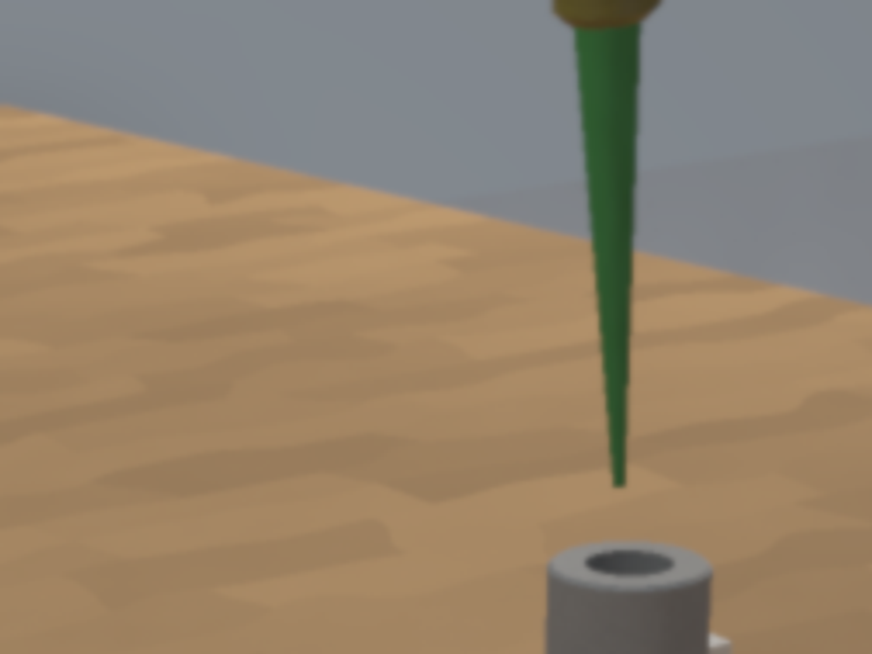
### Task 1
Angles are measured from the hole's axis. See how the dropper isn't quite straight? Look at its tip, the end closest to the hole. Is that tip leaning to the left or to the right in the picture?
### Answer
Right
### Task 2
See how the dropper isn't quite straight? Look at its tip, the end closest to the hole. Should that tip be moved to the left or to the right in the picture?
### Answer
Left
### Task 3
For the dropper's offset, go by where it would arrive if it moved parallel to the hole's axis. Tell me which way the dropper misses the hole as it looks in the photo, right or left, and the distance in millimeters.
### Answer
Left, 1.1 millimeters
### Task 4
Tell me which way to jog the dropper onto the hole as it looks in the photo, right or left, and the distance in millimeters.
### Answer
Right, 1.1 millimeters
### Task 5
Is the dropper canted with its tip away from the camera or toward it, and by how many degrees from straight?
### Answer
Tip away from the camera, 6°
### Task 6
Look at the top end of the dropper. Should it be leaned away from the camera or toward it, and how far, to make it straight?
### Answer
Away from the camera, 6 degrees
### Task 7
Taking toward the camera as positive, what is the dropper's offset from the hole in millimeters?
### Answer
3.2 mm
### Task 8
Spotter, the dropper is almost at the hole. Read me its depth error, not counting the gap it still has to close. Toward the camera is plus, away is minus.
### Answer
+3.2 mm
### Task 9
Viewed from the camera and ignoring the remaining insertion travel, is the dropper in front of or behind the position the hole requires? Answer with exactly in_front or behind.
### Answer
in_front
